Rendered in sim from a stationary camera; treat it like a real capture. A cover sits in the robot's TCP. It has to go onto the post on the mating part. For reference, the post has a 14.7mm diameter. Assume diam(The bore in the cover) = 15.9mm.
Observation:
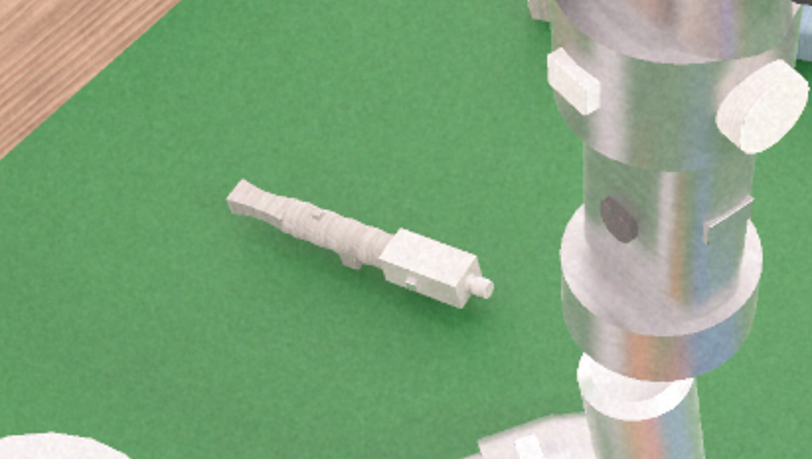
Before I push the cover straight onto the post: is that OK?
No. Swing the cover's back end 7° left, pivoting on its leading end. Move the cover 3.9 mm left and 2.6 mm farther from the camera. Then push it straight on.

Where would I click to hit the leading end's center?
(658, 302)

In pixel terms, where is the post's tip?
(634, 363)

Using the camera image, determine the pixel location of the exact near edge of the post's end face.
(640, 401)

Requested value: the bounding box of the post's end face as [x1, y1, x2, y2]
[589, 326, 680, 401]

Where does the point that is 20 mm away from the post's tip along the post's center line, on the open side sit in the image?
(618, 265)

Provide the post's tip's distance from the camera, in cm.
20.2 cm

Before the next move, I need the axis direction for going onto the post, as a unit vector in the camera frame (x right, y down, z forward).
[0.10, 0.60, 0.79]

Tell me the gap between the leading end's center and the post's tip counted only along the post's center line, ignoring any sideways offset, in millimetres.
15.4 mm

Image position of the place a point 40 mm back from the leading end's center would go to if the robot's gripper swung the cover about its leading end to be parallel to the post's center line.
(624, 56)

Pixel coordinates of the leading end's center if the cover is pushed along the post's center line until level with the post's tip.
(668, 375)
